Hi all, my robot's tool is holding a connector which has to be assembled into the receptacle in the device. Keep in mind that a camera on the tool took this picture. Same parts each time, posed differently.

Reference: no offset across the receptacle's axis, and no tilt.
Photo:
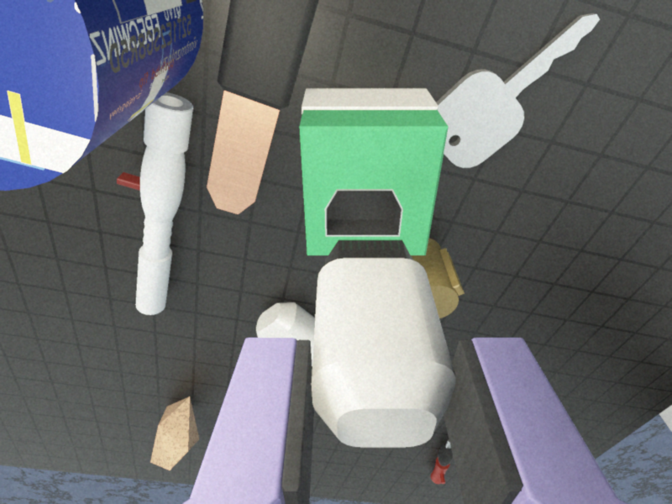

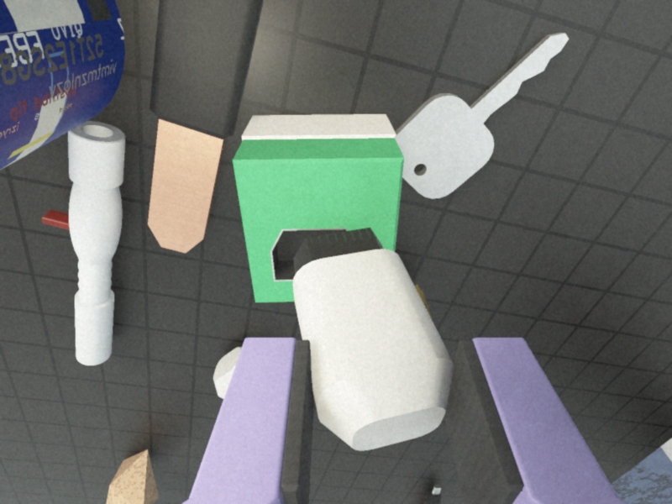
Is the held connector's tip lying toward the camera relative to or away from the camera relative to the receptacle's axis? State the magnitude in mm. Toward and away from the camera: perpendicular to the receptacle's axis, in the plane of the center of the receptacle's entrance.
toward, 4.2 mm
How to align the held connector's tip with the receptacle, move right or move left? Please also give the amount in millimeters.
left, 5.5 mm
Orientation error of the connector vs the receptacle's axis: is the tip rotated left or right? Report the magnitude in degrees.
left, 11.7 degrees
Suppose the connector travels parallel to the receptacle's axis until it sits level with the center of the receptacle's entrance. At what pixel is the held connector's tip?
(337, 241)

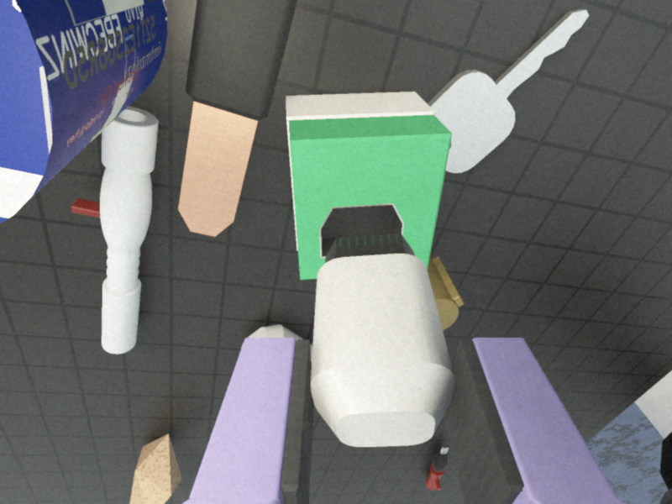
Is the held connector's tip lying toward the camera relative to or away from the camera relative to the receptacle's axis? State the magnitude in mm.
0.0 mm
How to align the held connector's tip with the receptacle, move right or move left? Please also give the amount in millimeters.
right, 0.1 mm
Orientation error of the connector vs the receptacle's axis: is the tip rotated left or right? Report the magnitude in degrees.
right, 7.4 degrees
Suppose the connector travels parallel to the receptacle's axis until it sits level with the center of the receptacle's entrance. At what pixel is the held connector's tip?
(361, 231)

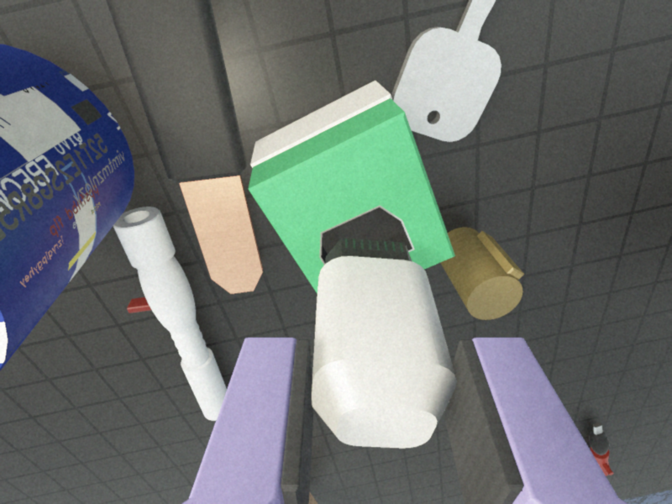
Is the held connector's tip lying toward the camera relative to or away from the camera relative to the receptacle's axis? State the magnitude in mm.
away, 2.8 mm
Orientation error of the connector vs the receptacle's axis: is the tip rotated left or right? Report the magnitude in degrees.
right, 7.1 degrees
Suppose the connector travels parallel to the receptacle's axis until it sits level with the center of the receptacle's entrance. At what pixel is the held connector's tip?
(365, 252)

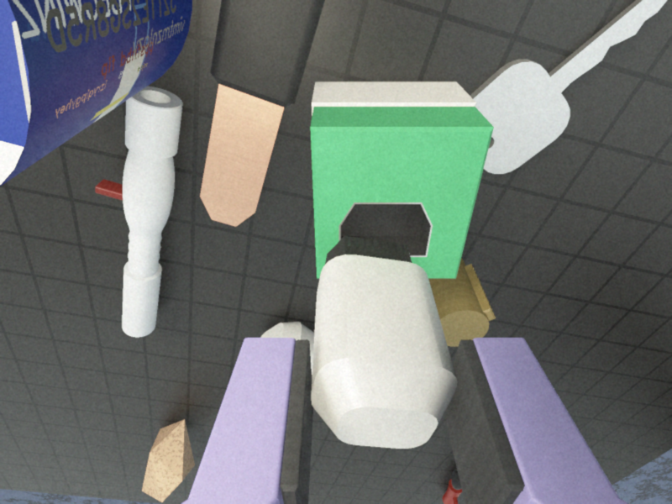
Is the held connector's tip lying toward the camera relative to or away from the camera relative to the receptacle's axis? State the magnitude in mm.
away, 5.4 mm
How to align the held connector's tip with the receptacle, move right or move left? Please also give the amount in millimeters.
right, 4.9 mm
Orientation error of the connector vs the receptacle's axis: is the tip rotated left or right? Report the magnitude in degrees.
0.0 degrees
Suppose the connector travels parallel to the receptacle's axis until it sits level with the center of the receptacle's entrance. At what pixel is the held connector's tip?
(367, 251)

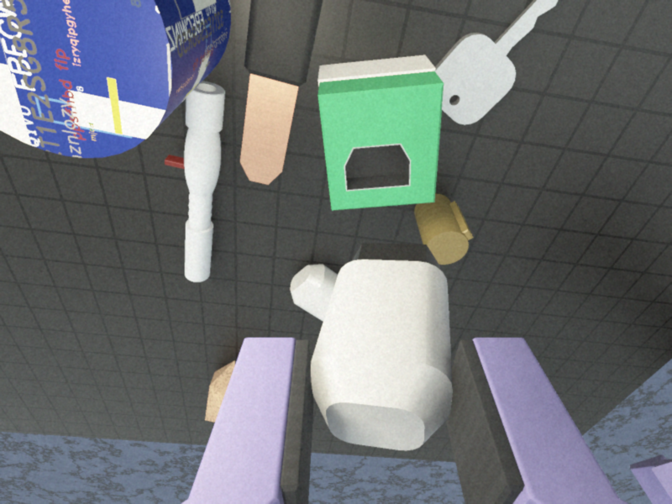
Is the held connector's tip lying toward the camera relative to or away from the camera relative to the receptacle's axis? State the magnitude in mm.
away, 2.1 mm
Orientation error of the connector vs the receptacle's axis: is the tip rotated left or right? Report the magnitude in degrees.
right, 10.5 degrees
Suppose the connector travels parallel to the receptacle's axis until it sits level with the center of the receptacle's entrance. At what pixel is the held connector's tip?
(377, 173)

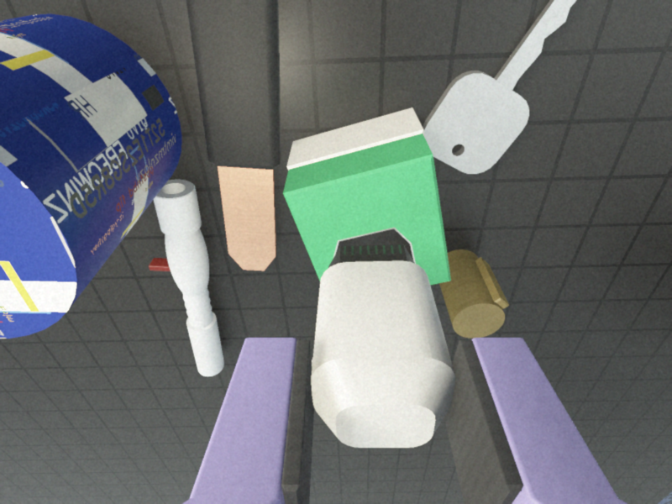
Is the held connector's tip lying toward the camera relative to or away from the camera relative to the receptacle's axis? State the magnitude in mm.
toward, 5.9 mm
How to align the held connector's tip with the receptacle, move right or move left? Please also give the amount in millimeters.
right, 0.6 mm
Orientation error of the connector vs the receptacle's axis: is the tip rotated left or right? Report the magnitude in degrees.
right, 0.9 degrees
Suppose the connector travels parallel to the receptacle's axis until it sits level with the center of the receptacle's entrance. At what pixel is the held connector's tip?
(368, 239)

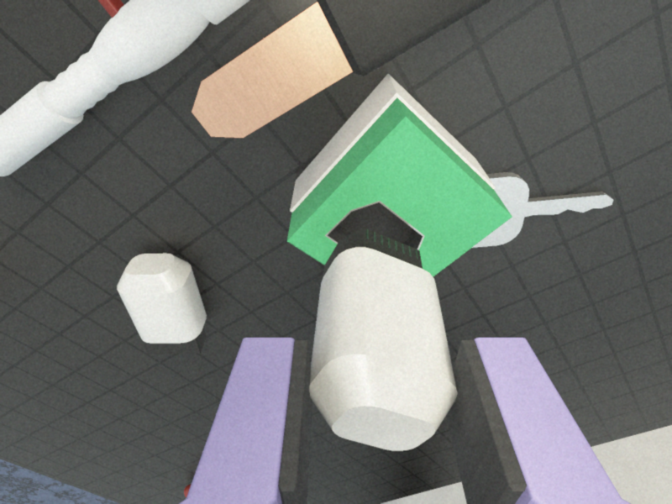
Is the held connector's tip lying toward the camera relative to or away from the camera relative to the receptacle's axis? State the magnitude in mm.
away, 1.4 mm
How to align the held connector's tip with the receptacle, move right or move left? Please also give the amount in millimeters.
right, 1.4 mm
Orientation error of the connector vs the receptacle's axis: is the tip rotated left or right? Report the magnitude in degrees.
right, 3.5 degrees
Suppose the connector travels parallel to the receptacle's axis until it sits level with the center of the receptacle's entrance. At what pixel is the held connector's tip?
(374, 244)
